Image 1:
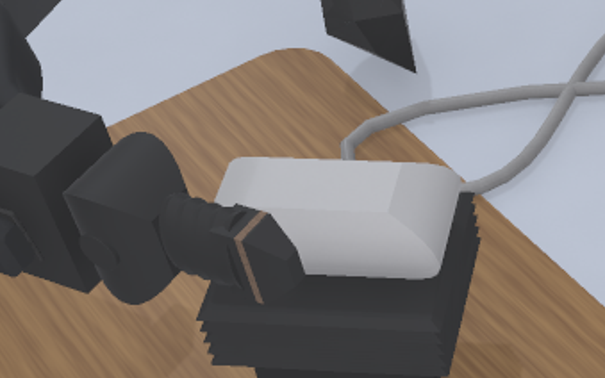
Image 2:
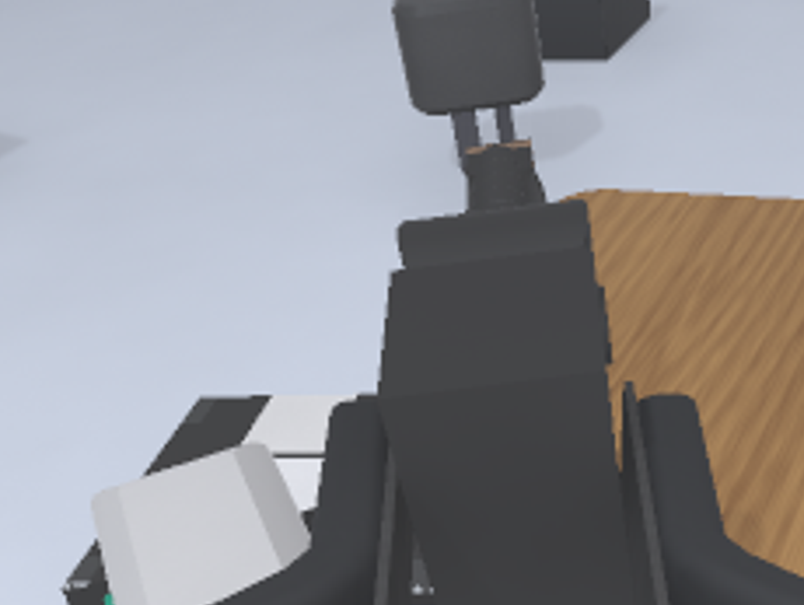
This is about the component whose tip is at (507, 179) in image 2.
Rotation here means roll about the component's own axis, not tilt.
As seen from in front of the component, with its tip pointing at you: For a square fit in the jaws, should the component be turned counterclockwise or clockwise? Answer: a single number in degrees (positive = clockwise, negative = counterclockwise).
-7
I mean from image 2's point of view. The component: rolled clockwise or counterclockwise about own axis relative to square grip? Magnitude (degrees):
counterclockwise, 7°
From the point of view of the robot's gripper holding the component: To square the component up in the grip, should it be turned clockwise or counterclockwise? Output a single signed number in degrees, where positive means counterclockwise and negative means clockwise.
-7
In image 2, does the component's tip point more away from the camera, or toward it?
away
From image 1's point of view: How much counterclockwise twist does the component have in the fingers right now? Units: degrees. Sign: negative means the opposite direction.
-7
